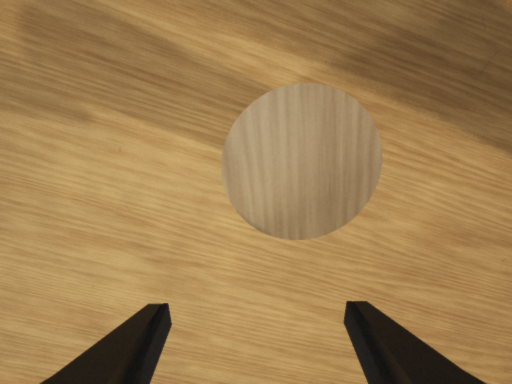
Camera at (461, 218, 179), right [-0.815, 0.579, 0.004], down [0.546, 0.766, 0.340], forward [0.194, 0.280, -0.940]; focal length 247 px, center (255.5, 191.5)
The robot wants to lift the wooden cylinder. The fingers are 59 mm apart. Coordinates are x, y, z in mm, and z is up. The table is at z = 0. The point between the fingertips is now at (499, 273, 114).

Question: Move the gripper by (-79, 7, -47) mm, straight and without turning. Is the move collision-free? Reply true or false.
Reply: false
